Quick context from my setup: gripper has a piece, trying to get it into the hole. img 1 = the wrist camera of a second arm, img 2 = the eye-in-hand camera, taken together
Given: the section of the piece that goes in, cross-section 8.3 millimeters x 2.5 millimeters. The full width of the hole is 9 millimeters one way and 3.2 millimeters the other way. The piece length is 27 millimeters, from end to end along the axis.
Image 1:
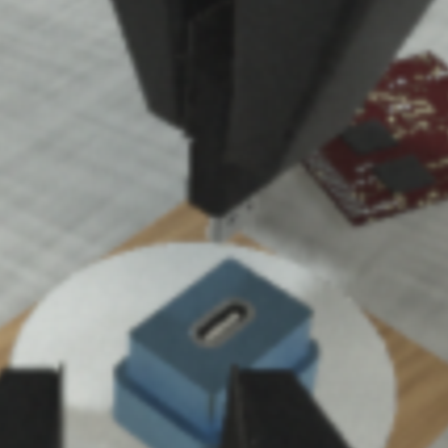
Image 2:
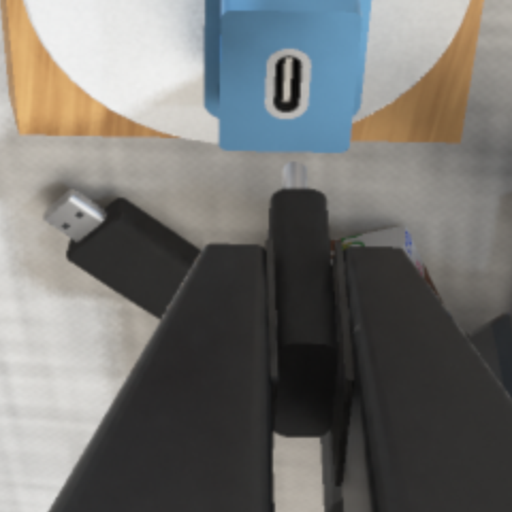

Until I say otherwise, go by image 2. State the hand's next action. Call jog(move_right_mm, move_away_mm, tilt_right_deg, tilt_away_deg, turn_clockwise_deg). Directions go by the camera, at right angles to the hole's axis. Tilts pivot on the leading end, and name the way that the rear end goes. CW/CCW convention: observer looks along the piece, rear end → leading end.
jog(0.0, 0.0, 0, 0, 0)
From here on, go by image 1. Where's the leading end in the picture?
(232, 227)
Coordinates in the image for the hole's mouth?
(222, 322)
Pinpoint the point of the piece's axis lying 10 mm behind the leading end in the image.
(237, 168)
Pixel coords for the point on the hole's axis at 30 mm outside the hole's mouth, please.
(238, 153)
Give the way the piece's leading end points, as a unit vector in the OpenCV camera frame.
[0.03, 0.78, 0.62]
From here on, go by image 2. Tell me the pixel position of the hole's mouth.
(287, 84)
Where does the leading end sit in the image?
(293, 187)
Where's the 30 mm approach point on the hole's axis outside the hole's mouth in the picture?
(297, 271)
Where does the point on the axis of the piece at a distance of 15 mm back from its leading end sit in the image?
(298, 291)
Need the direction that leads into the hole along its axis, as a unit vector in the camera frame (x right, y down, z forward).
[0.03, -0.60, 0.80]
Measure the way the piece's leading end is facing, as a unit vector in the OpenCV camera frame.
[0.03, -0.60, 0.80]
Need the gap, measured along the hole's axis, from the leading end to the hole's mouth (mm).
17.6
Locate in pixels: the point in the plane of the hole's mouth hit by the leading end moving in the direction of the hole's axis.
(287, 84)
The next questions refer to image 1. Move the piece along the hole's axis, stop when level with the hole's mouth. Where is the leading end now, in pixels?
(222, 322)
